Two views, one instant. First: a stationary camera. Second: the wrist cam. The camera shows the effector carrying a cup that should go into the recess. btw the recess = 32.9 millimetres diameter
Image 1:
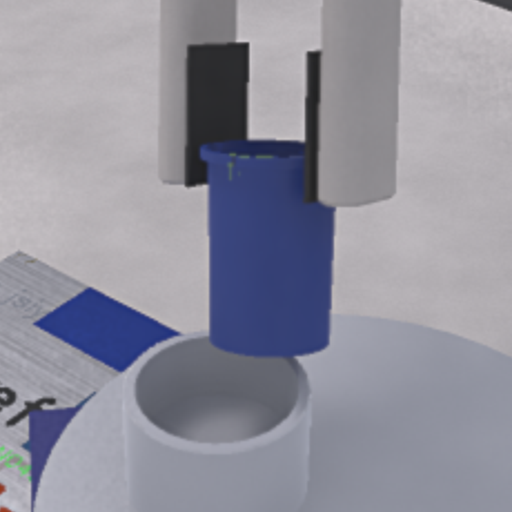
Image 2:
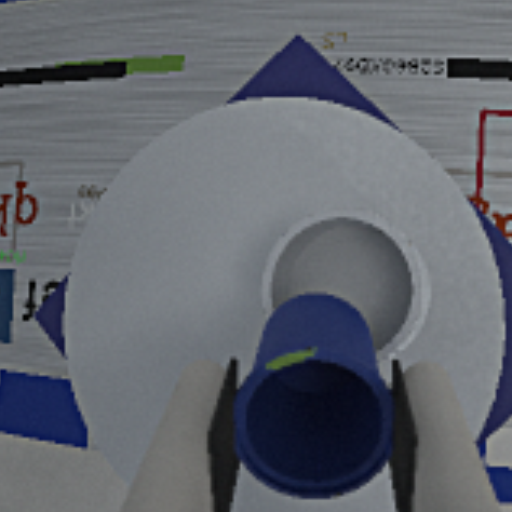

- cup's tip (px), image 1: x=269, y=340
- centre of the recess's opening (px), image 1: x=216, y=386
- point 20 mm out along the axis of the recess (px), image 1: x=216, y=304
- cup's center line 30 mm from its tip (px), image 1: x=272, y=194
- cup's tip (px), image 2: x=316, y=345
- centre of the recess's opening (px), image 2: x=340, y=289
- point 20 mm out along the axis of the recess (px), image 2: x=321, y=287
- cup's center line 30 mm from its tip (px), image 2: x=314, y=405
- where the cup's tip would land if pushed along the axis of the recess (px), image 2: x=321, y=344
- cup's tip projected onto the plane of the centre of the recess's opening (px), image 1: x=268, y=361

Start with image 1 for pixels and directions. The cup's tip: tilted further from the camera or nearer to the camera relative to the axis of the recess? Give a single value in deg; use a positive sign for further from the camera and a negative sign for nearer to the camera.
-22

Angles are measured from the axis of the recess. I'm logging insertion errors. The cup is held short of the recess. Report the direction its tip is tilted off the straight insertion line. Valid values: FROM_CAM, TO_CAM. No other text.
TO_CAM

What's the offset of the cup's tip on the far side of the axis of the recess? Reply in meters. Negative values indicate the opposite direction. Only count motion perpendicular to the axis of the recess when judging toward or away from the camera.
+0.0080

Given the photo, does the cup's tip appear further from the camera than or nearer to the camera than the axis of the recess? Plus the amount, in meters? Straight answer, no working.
further, 0.0080 m

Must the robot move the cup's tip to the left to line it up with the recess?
yes

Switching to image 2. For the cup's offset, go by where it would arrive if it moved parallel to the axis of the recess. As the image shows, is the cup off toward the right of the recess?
No

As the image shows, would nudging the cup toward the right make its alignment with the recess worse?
No
